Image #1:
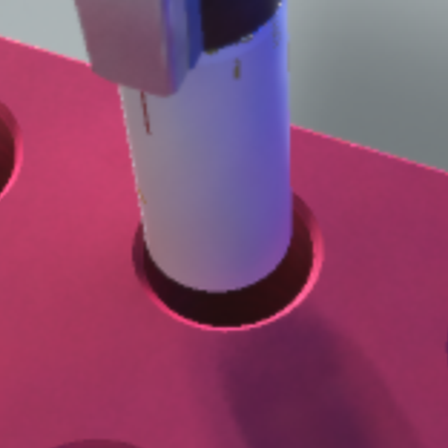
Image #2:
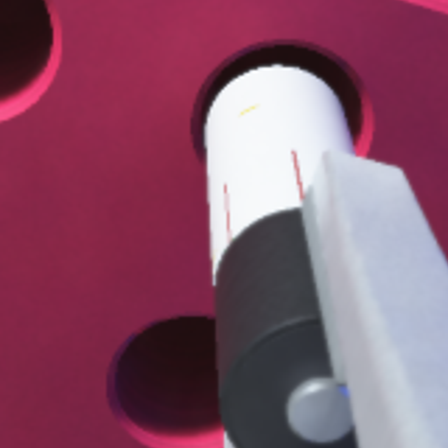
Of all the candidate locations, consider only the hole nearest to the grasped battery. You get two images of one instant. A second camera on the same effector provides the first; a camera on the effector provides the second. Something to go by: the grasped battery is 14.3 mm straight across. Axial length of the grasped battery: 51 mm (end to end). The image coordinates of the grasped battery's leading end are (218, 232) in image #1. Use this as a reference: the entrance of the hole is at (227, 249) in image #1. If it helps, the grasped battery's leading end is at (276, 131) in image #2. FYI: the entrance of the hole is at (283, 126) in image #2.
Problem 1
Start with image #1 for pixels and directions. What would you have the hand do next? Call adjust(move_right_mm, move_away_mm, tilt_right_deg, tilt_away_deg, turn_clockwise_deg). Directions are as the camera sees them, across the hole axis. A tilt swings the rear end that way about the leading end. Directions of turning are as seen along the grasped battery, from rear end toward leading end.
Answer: adjust(0.8, -0.5, 0, 0, 0)
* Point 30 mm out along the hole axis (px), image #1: (210, 30)
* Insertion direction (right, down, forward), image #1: [0.00, 0.41, 0.91]
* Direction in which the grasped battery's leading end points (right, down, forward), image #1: [0.01, 0.41, 0.91]
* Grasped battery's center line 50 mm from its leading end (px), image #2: (322, 405)
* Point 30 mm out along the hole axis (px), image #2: (309, 262)
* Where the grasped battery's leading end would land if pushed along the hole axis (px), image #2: (274, 123)
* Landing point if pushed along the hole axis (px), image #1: (219, 245)
